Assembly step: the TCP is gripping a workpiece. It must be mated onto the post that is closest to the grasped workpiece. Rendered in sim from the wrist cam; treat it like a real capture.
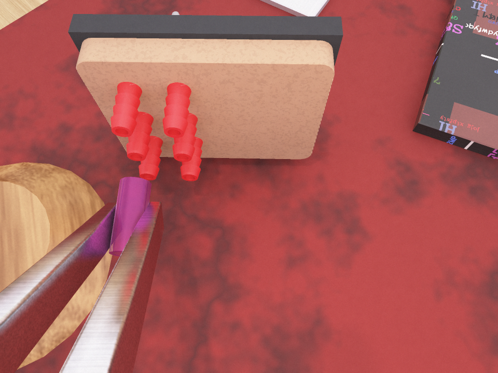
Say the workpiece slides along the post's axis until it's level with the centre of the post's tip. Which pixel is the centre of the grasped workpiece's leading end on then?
(139, 161)
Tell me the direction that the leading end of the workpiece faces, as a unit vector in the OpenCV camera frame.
[0.02, -0.93, 0.36]
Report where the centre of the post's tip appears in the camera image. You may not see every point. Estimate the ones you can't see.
(136, 156)
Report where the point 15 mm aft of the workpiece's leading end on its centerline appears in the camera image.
(130, 220)
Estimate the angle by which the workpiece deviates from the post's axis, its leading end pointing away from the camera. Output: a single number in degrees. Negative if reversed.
-3
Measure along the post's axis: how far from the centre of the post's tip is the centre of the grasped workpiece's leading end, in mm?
8.5 mm
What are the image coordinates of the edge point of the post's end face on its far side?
(135, 160)
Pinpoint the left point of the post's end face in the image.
(127, 155)
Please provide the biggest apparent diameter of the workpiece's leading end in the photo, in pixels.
32
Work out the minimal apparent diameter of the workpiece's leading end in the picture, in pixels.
10
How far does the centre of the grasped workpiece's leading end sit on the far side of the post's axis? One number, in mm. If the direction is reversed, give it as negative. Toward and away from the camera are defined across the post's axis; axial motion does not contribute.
3.7
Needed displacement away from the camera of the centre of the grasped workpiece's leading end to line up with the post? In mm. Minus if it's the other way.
-3.7
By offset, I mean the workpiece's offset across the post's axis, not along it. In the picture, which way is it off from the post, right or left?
right
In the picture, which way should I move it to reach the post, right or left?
left
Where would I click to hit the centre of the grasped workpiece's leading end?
(135, 182)
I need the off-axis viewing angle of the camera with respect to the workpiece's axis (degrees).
70
